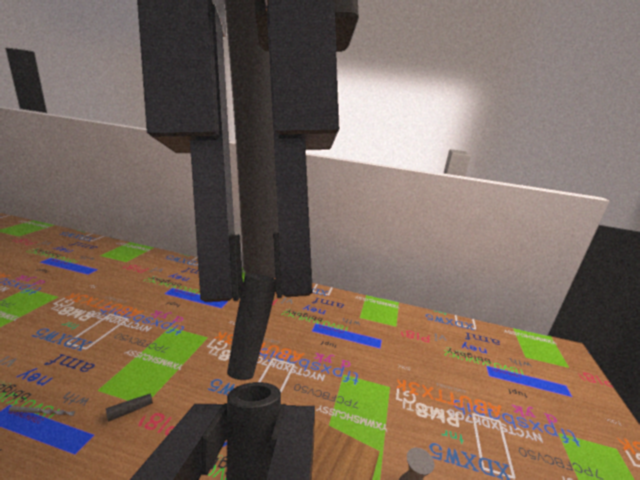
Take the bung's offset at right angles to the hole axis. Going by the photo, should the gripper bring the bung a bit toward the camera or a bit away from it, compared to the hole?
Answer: A bit toward the camera, 1.6 mm.
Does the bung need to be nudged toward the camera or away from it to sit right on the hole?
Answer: Toward it
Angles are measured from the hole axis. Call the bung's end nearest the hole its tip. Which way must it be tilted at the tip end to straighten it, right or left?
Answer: right
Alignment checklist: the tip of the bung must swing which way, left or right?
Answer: right
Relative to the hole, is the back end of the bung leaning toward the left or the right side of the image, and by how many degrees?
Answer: Toward the right side, 11 degrees
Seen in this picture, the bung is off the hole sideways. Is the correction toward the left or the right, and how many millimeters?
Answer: Toward the right, 5.0 mm
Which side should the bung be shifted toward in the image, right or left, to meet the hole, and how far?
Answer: Right, 5.0 mm
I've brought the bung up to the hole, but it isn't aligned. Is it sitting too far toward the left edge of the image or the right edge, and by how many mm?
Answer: The left edge, 5.0 mm
